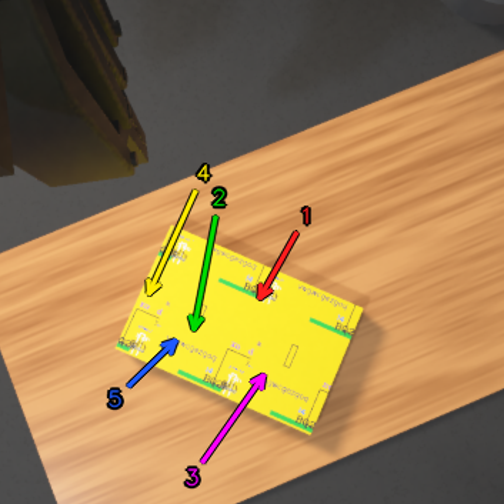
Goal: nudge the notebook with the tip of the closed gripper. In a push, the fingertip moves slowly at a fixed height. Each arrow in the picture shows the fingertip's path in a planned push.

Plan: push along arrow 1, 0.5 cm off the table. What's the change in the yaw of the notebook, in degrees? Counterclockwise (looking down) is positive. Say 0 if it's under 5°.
0

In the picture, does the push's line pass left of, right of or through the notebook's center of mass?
Through it

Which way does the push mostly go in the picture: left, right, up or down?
down
